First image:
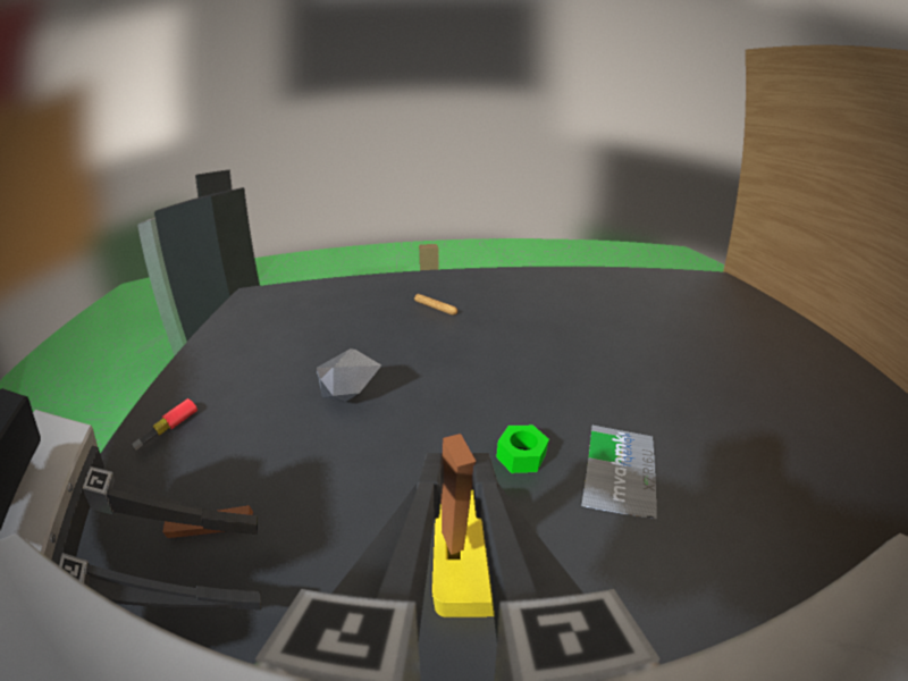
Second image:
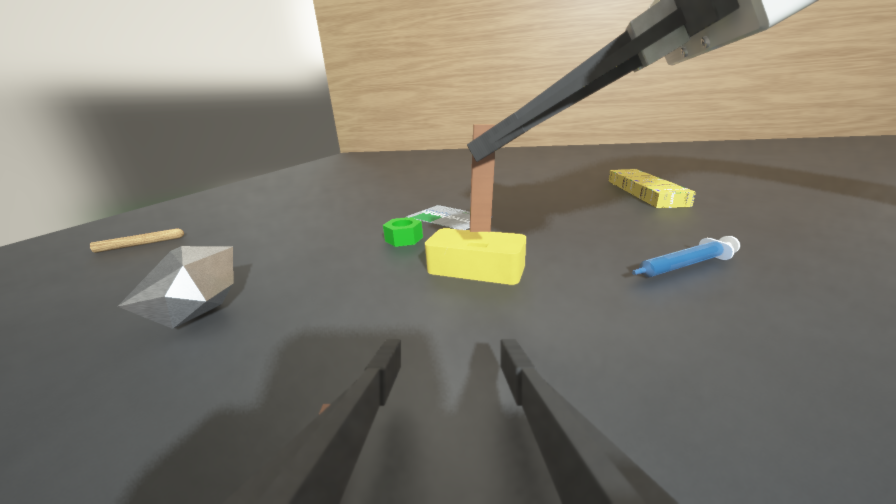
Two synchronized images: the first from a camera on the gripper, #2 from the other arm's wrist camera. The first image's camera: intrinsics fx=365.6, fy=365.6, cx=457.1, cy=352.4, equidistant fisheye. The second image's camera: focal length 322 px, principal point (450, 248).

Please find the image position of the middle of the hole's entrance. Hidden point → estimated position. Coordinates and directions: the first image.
(453, 547)

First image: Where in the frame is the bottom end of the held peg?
(452, 540)

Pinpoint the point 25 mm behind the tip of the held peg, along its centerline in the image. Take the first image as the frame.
(454, 515)

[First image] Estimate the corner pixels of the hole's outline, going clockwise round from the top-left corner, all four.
(446, 536), (460, 536), (460, 559), (446, 559)

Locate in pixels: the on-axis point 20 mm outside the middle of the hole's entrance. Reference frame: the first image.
(453, 527)

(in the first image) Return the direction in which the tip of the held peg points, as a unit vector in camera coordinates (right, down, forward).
[-0.04, 0.84, 0.55]

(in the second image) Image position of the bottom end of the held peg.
(479, 230)

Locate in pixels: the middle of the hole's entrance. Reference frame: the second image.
(477, 244)

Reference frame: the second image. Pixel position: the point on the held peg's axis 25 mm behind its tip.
(481, 195)

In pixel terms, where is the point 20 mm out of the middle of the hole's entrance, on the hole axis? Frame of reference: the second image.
(476, 218)

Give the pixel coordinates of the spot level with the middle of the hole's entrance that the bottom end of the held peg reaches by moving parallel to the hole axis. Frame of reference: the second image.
(480, 244)

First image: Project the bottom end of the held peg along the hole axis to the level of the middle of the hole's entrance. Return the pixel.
(452, 550)

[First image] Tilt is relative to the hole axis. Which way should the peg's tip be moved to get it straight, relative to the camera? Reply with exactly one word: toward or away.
toward

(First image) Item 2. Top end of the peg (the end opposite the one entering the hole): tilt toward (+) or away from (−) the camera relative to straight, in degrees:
3°

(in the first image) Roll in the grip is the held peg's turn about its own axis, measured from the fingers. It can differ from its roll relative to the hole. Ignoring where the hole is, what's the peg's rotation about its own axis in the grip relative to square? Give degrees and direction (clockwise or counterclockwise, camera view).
21° counterclockwise

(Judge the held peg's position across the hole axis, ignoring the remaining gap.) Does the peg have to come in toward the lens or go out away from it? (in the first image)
out

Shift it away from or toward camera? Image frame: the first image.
Away

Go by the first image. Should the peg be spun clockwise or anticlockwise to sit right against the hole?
clockwise

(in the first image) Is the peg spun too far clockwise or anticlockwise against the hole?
anticlockwise

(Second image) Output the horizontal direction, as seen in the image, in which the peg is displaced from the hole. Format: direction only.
right

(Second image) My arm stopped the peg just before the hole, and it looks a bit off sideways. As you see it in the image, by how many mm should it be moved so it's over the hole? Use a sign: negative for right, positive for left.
+2 mm
